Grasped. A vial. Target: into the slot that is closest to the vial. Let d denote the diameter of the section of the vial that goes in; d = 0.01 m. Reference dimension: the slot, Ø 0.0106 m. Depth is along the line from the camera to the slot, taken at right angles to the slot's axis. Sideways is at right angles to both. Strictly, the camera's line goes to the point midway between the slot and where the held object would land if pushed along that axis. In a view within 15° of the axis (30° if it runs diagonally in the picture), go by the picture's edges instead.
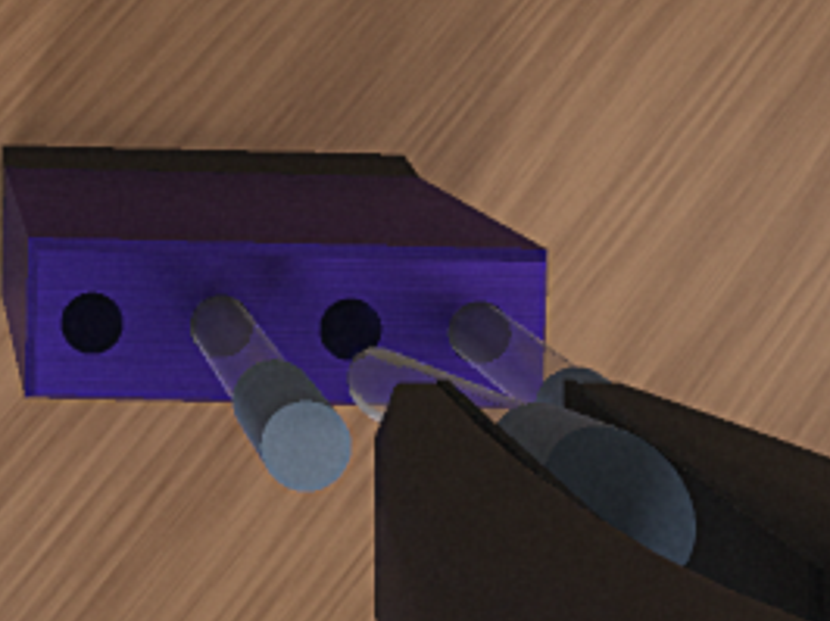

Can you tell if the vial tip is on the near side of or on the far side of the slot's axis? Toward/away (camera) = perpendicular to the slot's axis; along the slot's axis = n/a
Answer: near side
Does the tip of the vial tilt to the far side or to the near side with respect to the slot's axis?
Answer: far side
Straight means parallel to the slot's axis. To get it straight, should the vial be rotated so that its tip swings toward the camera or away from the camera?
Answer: Toward the camera
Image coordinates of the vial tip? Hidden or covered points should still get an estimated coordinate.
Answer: (381, 383)
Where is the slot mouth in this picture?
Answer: (350, 329)
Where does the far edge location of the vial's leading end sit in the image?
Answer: (407, 409)
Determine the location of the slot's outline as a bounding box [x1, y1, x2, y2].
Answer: [319, 298, 381, 360]
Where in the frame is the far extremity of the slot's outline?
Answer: (372, 351)
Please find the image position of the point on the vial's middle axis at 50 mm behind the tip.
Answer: (579, 483)
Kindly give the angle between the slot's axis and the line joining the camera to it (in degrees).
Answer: 36°
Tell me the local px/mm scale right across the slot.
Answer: 5.9
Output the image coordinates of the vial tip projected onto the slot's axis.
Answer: (406, 385)
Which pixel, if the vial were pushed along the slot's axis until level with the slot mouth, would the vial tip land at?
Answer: (328, 328)
